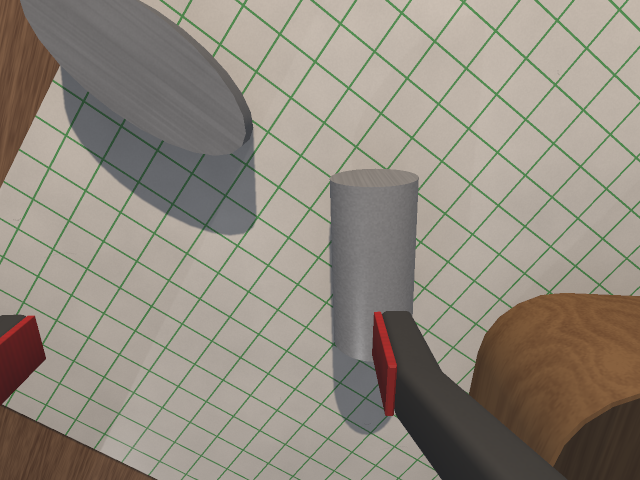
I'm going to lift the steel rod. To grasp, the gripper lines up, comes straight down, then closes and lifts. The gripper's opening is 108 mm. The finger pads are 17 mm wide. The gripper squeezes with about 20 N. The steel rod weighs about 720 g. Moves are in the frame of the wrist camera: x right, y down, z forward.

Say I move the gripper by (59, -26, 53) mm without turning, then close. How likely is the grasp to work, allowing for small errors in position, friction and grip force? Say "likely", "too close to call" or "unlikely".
too close to call

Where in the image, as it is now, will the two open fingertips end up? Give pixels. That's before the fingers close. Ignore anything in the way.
(248, 252) and (487, 250)

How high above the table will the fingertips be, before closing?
23 mm

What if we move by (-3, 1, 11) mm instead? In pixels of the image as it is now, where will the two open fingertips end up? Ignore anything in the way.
(52, 332) and (359, 329)

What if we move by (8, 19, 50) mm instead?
(134, 354) and (377, 352)

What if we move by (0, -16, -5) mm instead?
(31, 290) and (374, 287)
